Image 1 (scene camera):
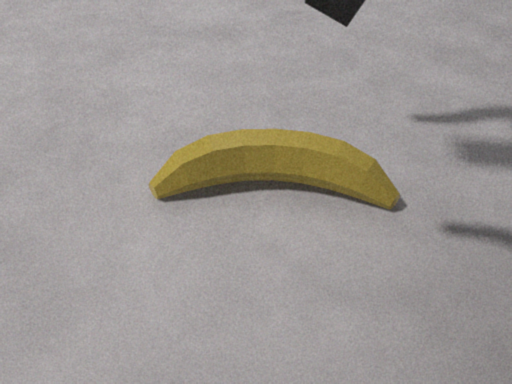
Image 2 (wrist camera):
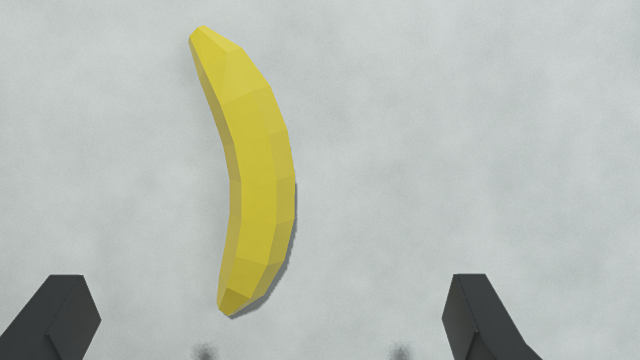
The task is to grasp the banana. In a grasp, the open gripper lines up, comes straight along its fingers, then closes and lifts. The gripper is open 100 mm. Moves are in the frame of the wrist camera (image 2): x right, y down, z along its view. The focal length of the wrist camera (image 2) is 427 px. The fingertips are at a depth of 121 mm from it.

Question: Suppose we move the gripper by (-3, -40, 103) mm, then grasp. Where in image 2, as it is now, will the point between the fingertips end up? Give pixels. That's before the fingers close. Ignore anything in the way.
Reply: (288, 167)

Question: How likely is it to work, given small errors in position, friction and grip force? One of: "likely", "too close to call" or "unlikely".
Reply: likely

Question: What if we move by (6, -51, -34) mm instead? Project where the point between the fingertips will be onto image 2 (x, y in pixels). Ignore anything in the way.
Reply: (281, 94)

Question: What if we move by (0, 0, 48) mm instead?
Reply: (285, 264)

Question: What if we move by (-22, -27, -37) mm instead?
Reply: (139, 211)

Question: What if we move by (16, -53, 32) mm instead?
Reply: (326, 124)
